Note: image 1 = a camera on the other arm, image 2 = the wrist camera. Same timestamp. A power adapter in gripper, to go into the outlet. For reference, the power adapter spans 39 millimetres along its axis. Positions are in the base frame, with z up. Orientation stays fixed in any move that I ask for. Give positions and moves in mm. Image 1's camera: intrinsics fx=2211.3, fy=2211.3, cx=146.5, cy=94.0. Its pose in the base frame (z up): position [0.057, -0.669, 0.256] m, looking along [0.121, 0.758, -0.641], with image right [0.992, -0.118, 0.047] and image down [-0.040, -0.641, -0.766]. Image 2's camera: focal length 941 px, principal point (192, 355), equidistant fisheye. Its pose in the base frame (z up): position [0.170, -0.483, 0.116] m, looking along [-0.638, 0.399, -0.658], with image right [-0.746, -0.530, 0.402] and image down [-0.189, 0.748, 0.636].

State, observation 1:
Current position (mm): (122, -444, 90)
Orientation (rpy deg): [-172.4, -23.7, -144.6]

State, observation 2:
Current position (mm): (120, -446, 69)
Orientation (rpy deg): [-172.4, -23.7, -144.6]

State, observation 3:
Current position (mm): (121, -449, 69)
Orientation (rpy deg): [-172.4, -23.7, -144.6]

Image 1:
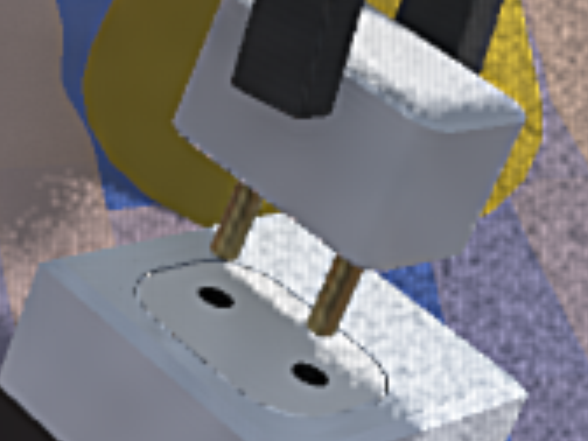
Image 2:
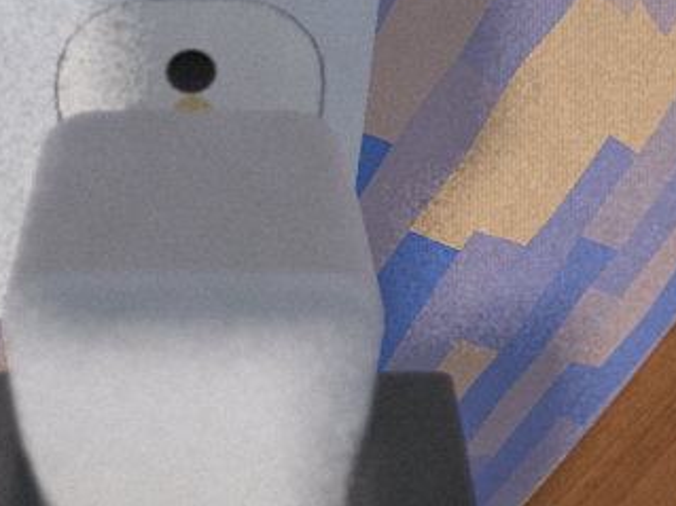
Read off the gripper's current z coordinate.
69

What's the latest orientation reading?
[-172.4, -23.7, -144.6]

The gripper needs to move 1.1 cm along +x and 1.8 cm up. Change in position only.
(11, 0, 18)

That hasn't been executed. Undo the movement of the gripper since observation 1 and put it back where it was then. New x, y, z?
(122, -444, 90)
